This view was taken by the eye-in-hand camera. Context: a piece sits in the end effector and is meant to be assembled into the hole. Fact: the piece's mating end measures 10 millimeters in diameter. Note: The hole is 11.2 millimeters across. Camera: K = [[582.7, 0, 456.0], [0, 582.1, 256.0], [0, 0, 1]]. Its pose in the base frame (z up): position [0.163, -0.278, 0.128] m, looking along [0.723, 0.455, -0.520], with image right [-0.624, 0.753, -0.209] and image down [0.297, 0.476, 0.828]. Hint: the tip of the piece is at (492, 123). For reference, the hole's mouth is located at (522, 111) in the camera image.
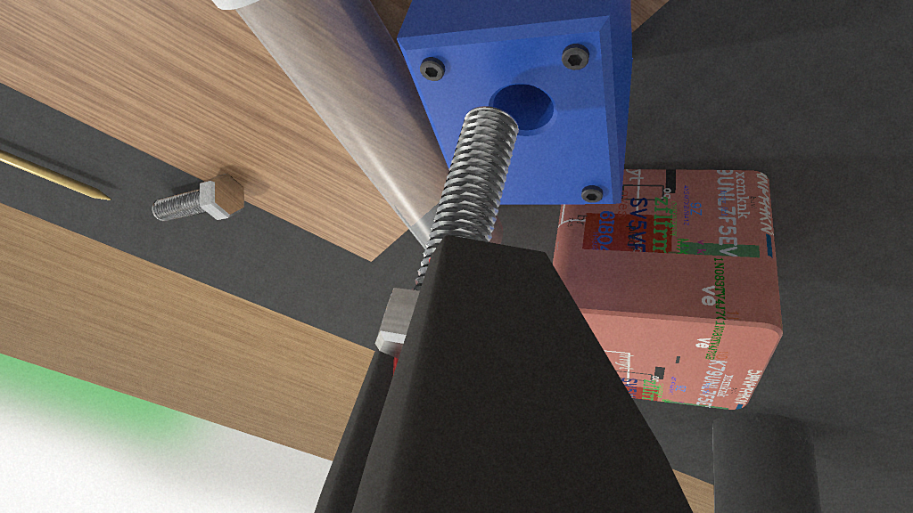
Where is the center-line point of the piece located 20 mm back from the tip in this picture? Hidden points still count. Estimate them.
(464, 221)

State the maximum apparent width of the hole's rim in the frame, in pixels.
61 px

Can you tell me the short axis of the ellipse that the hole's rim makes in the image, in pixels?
45 px

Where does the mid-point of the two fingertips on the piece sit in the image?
(455, 288)

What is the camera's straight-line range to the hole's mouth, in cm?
11.1 cm

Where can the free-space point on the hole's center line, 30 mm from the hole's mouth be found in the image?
(493, 244)

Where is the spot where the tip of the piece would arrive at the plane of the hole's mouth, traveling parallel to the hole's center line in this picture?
(498, 98)

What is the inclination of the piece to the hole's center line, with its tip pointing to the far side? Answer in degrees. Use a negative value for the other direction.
-9

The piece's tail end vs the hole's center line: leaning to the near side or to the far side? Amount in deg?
Far side, 9°

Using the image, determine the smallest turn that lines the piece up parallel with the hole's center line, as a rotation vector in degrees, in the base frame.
[4, -8, 0]

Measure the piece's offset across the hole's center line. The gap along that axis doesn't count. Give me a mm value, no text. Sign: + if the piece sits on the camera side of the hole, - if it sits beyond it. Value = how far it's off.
2

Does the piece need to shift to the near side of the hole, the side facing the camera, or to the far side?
far

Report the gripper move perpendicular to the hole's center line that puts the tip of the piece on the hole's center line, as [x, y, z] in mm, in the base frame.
[-1.3, 5.0, 0.0]

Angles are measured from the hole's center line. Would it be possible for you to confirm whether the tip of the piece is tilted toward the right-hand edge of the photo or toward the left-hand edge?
It is tilted toward the right-hand edge.

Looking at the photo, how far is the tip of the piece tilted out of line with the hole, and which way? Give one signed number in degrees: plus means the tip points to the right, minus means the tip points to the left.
2°

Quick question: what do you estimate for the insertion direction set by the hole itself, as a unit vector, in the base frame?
[0.00, 0.00, -1.00]
